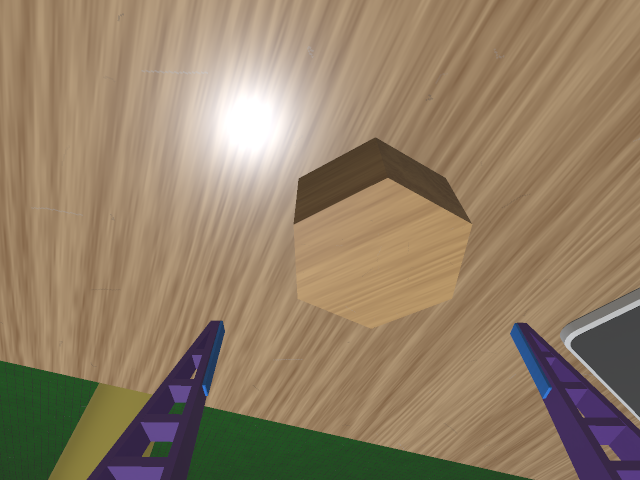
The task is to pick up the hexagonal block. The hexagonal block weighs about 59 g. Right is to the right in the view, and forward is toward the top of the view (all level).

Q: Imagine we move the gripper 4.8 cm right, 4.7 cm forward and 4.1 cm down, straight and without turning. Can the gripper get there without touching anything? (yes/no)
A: no

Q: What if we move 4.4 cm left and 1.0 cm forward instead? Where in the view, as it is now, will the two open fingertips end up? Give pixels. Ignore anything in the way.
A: (79, 304) and (380, 307)
